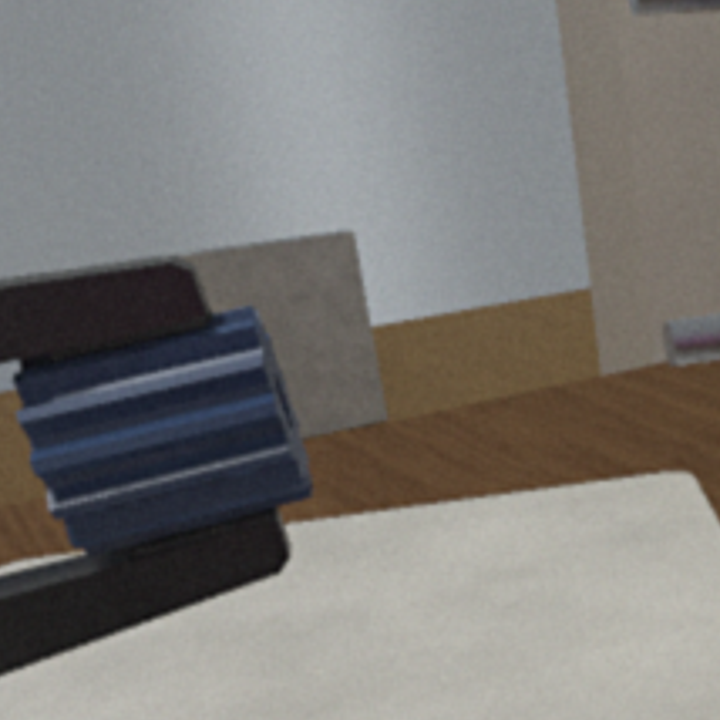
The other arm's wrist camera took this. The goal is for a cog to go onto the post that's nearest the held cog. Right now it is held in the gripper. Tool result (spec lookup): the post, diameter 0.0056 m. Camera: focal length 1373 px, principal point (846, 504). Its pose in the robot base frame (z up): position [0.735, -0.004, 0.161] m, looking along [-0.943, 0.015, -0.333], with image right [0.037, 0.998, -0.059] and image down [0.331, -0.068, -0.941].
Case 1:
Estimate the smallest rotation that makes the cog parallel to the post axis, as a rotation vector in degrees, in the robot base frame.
[-6, -2, 0]

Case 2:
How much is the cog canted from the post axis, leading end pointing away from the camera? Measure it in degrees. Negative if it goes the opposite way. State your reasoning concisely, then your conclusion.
If it were straight, the cog would be seen about 93° from end-on
It's seen about 95° from end-on
Its rear end leans 95 - 93 = 2° away from the camera, so its leading end points toward the camera
Final answer: -2

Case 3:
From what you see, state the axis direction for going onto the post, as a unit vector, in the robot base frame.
[-0.32, 0.95, 0.00]

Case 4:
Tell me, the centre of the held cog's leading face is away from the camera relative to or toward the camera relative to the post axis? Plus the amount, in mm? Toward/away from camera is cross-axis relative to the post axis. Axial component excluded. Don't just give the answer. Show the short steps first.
Leading end at (283, 402), post at (669, 343)
Gap along the axis ≈ 44.5 mm
Pushed straight on, it lands at (670, 349)
Its miss has a component of 1.0 px toward the camera
Scale that way ≈ 1.72 px/mm
Offset = 1.0 / 1.72 = 0.6 mm
Final answer: toward, 0.6 mm

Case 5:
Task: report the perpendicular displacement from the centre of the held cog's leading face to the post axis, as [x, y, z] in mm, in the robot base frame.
[-0.7, -0.2, 0.6]

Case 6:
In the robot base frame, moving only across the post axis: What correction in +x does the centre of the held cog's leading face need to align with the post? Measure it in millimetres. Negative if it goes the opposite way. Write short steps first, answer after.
Move down in the image ≈ -0.7 mm, along [0.21, 0.07, -0.98]
Move away from the camera ≈ 0.6 mm, along [-0.93, -0.31, -0.22]
x: -0.7 × 0.21 + 0.6 × -0.93 = -0.7 mm
Final answer: -0.7

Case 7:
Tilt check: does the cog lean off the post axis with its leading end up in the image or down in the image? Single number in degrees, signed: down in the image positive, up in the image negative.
-6

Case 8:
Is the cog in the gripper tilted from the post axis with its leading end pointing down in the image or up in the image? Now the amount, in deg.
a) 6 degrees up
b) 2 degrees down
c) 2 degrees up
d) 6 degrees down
a

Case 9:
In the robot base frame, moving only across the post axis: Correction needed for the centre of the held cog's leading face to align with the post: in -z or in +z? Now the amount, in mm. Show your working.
Move down in the image ≈ -0.7 mm, along [0.21, 0.07, -0.98]
Move away from the camera ≈ 0.6 mm, along [-0.93, -0.31, -0.22]
z: -0.7 × -0.98 + 0.6 × -0.22 = 0.6 mm
Final answer: +z, 0.6 mm

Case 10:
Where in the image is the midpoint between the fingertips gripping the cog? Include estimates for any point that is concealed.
(244, 415)

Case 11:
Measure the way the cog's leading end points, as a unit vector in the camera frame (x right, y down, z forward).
[0.92, -0.27, 0.27]

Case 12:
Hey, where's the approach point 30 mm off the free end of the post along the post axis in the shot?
(416, 377)

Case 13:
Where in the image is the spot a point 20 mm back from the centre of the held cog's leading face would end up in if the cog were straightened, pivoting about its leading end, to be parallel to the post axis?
(86, 429)

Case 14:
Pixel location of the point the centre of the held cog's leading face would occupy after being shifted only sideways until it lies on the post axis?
(282, 395)
